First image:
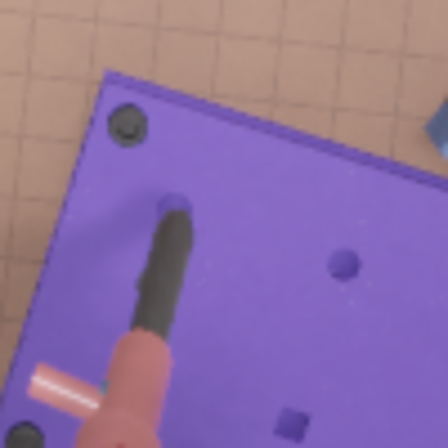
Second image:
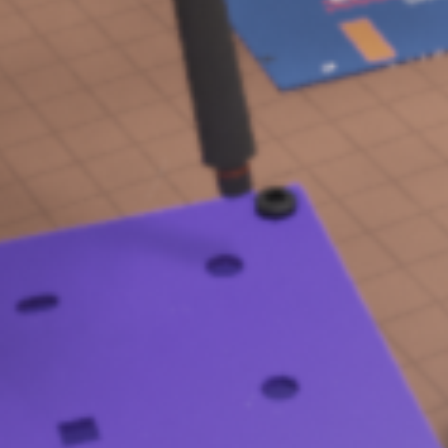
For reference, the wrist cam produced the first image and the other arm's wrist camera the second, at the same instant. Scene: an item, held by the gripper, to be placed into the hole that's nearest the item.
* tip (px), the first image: (177, 223)
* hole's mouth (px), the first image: (174, 209)
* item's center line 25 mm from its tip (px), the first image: (155, 308)
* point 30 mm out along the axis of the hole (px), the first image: (186, 305)
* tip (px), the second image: (236, 191)
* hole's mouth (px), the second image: (224, 265)
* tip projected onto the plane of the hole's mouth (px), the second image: (241, 257)
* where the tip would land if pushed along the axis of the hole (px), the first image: (173, 190)
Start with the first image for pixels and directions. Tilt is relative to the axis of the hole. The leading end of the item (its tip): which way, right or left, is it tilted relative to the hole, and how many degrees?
Right, 11°
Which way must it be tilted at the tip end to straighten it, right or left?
left
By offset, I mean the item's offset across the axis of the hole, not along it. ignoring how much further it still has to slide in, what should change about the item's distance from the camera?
make it farther
